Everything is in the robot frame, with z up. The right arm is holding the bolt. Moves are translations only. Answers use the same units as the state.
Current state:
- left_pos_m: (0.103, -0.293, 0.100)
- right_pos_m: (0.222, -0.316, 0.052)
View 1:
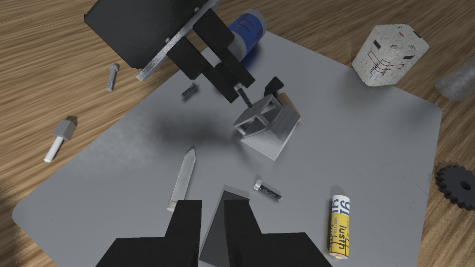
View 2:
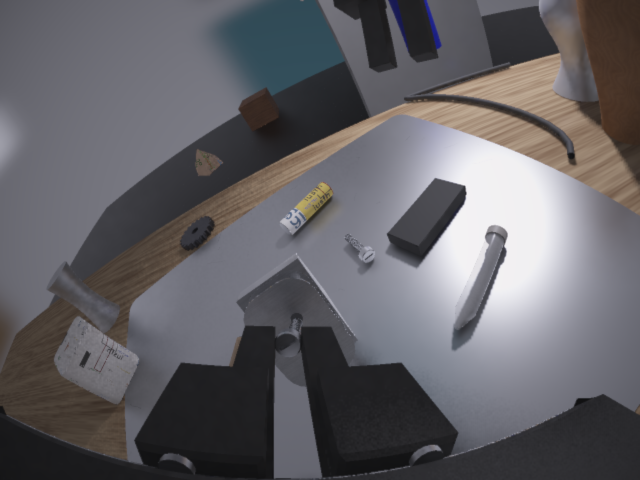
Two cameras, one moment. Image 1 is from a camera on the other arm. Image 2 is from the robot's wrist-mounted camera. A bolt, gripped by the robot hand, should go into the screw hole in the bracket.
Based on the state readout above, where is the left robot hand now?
(0.103, -0.293, 0.100)
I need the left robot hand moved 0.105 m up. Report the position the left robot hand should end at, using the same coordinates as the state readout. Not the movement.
(0.103, -0.293, 0.205)
